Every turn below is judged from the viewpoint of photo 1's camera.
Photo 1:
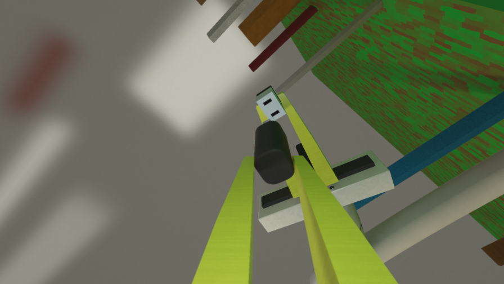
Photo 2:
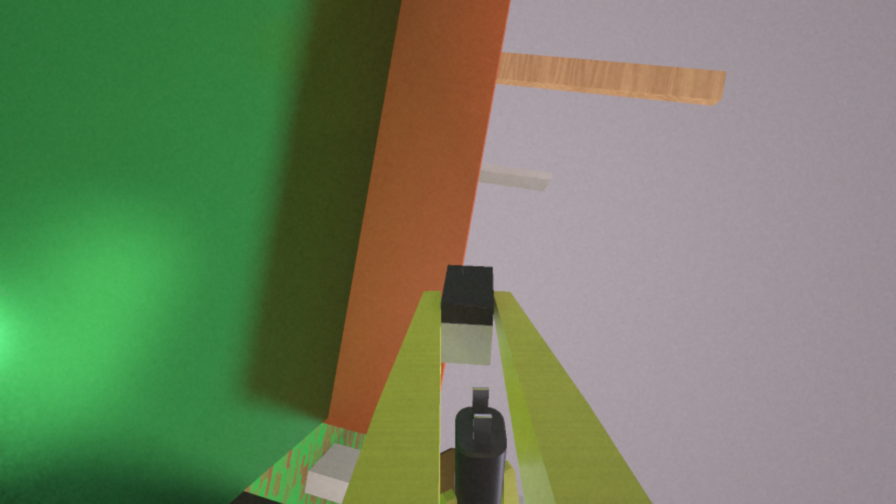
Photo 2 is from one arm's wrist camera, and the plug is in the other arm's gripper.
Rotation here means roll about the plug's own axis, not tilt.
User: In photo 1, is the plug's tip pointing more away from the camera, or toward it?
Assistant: Away
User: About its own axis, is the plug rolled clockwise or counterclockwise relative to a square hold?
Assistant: Counterclockwise
